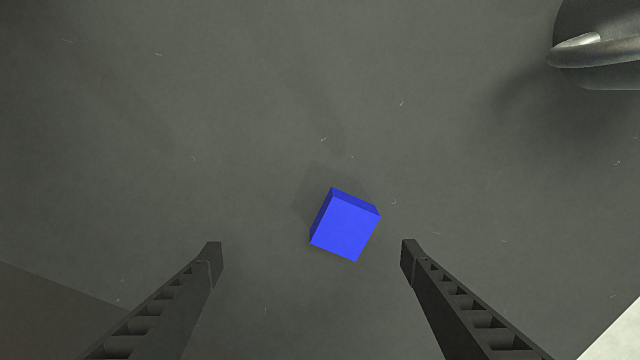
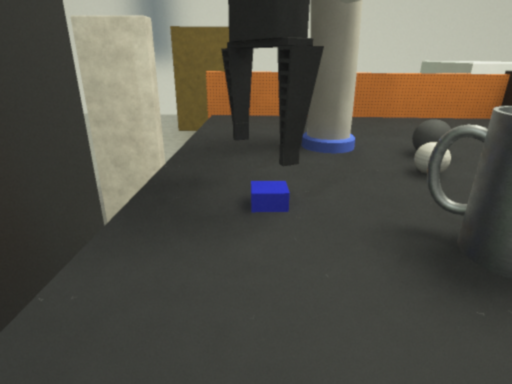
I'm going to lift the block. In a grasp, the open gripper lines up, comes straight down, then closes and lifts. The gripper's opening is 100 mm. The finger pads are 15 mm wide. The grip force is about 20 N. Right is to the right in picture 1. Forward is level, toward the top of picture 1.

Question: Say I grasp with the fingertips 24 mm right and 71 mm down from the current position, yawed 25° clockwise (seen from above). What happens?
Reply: A finger hits the table on the way in.
